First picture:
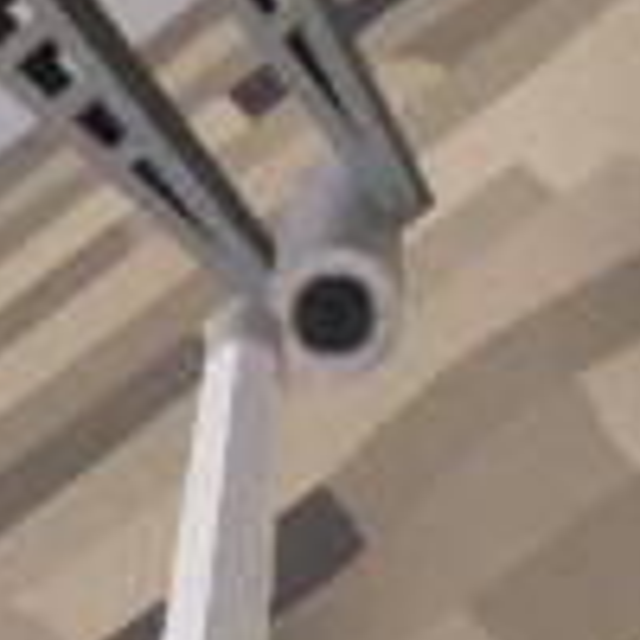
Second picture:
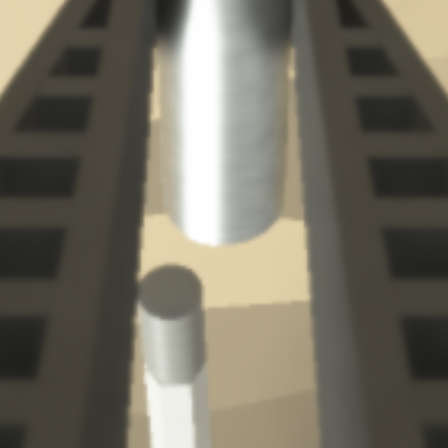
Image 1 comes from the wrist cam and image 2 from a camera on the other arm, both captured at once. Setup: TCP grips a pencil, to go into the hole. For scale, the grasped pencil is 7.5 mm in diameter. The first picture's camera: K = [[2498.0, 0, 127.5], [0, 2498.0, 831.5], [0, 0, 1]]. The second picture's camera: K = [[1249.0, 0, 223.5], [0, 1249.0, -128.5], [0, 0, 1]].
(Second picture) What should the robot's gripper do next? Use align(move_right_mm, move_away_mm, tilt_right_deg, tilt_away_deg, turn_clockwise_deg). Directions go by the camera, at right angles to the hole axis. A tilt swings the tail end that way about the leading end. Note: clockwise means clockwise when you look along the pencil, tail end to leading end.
align(6.3, 5.2, -1, -1, 0)
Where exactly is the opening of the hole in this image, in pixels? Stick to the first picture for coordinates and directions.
[334, 317]
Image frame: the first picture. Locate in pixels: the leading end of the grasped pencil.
[248, 337]
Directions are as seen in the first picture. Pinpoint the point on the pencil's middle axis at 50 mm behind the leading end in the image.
[230, 507]
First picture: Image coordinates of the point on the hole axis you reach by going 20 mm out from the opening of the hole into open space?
[329, 373]
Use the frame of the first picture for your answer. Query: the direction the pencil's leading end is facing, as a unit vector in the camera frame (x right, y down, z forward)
[0.07, -0.45, 0.89]
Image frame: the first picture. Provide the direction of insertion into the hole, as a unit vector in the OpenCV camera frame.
[0.10, -0.44, 0.89]
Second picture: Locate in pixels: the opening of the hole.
[223, 195]
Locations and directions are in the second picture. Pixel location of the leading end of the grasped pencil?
[169, 285]
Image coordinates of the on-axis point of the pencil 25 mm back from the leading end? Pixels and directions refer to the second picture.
[179, 410]
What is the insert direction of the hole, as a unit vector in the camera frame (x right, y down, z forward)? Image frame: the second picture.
[0.00, -0.82, -0.57]
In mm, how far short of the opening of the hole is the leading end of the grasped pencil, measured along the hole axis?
9 mm
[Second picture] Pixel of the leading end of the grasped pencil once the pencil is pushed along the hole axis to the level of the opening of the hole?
[167, 234]
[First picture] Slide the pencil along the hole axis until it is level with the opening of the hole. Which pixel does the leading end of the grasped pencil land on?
[253, 313]
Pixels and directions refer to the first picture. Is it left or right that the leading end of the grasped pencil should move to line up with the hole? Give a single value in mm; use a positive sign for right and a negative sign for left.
+8
